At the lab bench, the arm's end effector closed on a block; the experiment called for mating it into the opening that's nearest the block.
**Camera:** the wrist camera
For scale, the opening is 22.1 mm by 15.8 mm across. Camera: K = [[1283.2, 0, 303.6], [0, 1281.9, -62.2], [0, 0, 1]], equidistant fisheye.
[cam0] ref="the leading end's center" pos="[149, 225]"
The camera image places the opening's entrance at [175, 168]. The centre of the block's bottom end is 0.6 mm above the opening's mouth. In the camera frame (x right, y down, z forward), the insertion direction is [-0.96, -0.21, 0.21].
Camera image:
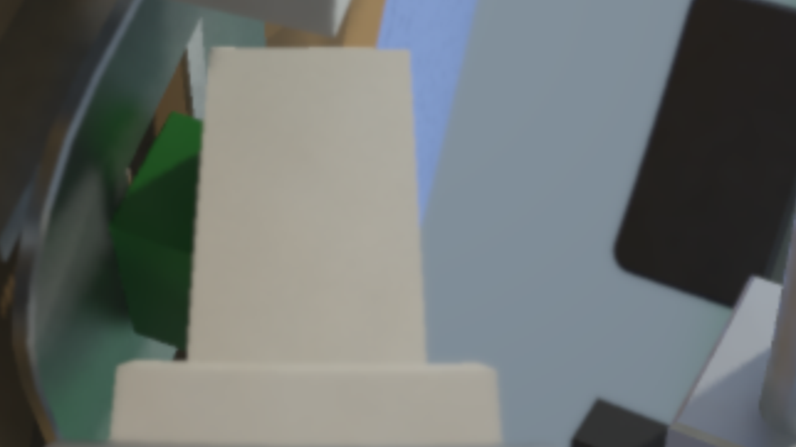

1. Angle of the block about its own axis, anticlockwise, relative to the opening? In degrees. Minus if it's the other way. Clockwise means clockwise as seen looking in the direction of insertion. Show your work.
Across its leading end, its midline runs from [119, 282] to [178, 171]
Matched to the opening, that would run from [119, 282] to [178, 171]
So it's rolled about 0°
Answer: 0
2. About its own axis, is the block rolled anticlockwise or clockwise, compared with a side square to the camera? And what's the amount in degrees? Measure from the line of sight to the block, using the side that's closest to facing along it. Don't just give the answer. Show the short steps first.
Across its leading end, its midline runs from [119, 282] to [178, 171]
Square to the camera, that would run from [127, 292] to [172, 158]
So it's rolled about 29° clockwise
Answer: 29° clockwise
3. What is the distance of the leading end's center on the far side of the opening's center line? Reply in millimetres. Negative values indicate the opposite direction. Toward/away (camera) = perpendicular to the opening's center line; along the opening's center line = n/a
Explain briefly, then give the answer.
Leading end at [149, 225], opening at [175, 168]
Gap along the axis ≈ 0.6 mm
Pushed straight in, it lands at [144, 224]
Its miss has a component of 15.0 px nearer to the camera
Scale that way ≈ 2.62 px/mm
Offset = 15.0 / 2.62 = 5.7 mm
Answer: -5.7
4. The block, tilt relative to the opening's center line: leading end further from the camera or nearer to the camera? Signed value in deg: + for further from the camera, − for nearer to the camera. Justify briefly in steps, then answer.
If it were straight, the block would be seen about 74° from end-on
It's seen about 73° from end-on
Its back end leans 74 - 73 = 1° nearer to the camera, so its leading end points further from the camera
Answer: 1
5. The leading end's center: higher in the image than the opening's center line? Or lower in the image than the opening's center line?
lower
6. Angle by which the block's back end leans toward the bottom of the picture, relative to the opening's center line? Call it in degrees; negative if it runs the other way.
2
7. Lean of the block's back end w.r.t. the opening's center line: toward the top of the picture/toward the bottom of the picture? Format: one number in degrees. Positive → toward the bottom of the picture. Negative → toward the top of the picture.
2
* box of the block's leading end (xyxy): [106, 110, 185, 332]
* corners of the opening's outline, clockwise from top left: [195, 44], [207, 169], [157, 282], [137, 165]
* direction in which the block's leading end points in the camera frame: [-0.94, -0.24, 0.25]
